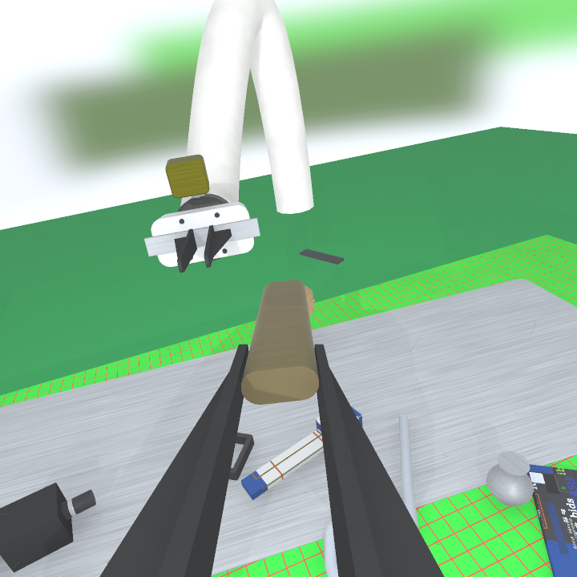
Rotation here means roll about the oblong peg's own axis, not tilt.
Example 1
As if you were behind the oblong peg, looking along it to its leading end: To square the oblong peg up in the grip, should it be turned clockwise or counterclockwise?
clockwise

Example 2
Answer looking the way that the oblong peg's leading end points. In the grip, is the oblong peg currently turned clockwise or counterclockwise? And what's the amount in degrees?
counterclockwise, 7°

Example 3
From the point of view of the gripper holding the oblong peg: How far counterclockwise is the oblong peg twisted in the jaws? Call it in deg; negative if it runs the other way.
7

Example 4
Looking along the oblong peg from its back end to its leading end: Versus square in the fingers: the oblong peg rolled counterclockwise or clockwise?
counterclockwise
